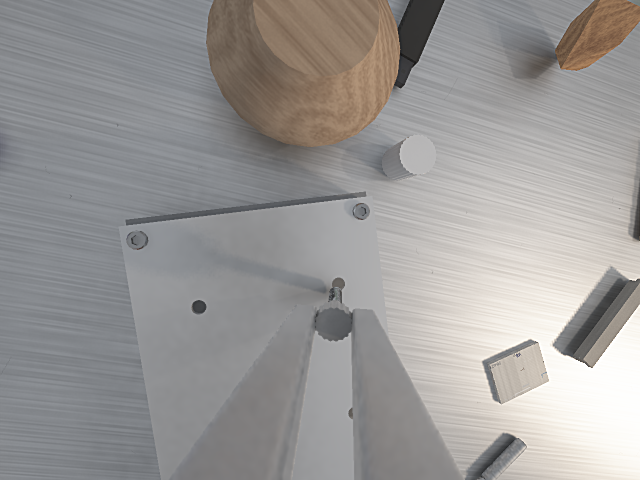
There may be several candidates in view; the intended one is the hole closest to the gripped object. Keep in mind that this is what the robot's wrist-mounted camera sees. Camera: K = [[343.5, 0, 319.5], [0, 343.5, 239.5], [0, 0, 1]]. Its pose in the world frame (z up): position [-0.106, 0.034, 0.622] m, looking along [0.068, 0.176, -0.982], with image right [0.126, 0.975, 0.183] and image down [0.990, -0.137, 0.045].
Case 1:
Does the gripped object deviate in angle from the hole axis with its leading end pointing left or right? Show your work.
Leading end at [335, 292]
20 mm back along its center line: [334, 317]
If it were straight, that would be at [349, 304]
The difference has a component of 15.0 px left
At about 3.0 px/mm, that's 15.0 / 3.0 = 5.0 mm
Its tail end leans asin(5.0 / 20) = 14° that way, so its leading end points right
So: Right
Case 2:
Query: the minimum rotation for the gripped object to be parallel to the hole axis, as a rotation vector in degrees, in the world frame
[-16, -11, 0]
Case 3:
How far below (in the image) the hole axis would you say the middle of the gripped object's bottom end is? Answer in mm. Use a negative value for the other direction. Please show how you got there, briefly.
Leading end at [335, 292], hole at [338, 284]
Gap along the axis ≈ 2.3 mm
Pushed straight in, it lands at [334, 291]
Its miss has a component of 6.9 px down in the image
Scale that way ≈ 2.56 px/mm
Offset = 6.9 / 2.56 = 2.7 mm
So: 2.7
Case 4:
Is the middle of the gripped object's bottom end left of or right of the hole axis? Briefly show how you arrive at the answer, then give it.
Leading end at [335, 292], hole at [338, 284]
Gap along the axis ≈ 2.3 mm
Pushed straight in, it lands at [334, 291]
Its miss has a component of 4.1 px left
Scale that way ≈ 2.51 px/mm
Offset = 4.1 / 2.51 = 1.6 mm
So: Left
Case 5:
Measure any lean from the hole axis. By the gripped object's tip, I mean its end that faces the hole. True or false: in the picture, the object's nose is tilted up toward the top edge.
True
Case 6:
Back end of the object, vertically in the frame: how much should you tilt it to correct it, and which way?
13°, up
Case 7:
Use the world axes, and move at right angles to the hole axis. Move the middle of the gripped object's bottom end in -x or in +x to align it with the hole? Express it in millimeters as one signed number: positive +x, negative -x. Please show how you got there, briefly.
Move right ≈ 1.6 mm, along [0.13, 0.99, 0.00]
Move down in the image ≈ -2.7 mm, along [0.99, -0.13, 0.00]
x: 1.6 × 0.13 + -2.7 × 0.99 = -2.5 mm
So: -2.5
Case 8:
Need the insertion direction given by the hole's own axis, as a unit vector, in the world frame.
[0.00, 0.00, -1.00]
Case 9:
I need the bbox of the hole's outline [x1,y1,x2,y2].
[331, 277, 345, 290]
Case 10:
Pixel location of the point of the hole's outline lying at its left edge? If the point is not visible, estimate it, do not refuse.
[331, 284]
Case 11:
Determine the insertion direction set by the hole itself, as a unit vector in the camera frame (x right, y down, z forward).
[-0.18, -0.04, 0.98]
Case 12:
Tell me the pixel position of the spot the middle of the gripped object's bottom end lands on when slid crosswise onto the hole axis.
[339, 285]
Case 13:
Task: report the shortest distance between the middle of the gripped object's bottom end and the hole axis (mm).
3.1 mm
